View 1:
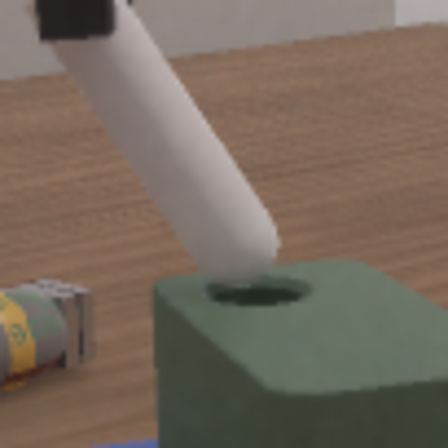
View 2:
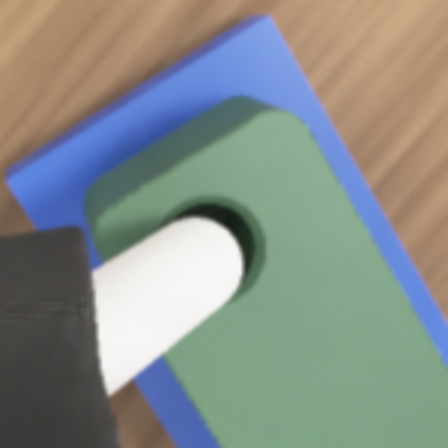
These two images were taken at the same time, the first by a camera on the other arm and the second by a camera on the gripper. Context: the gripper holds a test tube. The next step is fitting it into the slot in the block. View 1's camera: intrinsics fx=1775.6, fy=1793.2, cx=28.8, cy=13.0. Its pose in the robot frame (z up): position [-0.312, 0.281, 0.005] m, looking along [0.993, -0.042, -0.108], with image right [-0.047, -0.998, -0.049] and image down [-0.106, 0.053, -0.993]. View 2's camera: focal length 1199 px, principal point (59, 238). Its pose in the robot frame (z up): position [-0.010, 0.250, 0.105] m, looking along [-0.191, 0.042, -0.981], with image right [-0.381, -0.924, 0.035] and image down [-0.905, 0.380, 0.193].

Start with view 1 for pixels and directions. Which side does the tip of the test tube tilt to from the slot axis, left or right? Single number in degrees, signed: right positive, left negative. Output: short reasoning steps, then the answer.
Tip at (258, 278)
30 mm back along its center line: (145, 110)
If it were straight, that would be at (251, 78)
The difference has a component of 106.7 px left
At about 6.75 px/mm, that's 106.7 / 6.75 = 15.8 mm
Its rear end leans asin(15.8 / 30) = 32° that way, so its tip points right
Final answer: +32

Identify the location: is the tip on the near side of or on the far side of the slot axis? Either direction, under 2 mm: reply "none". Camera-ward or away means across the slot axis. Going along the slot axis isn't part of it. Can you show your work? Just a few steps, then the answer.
View 1: tip at (258, 278), slot at (257, 290)
View 2: tip at (212, 252), slot at (209, 251)
Let g be the gap along the axis, d the offset away from view 1's camera, and s the offset to the right in view 1
s ≈ 0.2 mm
In view 1 it looks 1.8 mm out along the axis: 0.96 g + 0.26 d = 1.8
In view 2 it looks 0.4 mm out along the axis: 0.26 g - 0.88 d + 0.41 s = 0.4
Solving: g = 1.8 mm, d = 0.2 mm
Final answer: none

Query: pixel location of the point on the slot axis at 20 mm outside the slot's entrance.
(252, 157)

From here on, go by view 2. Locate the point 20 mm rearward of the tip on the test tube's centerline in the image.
(153, 294)

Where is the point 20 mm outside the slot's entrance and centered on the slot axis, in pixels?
(233, 283)

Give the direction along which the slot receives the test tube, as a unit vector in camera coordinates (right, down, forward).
[-0.04, -0.19, 0.98]

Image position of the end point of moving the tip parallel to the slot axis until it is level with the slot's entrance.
(210, 250)

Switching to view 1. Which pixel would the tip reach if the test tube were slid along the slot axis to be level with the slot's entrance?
(258, 290)
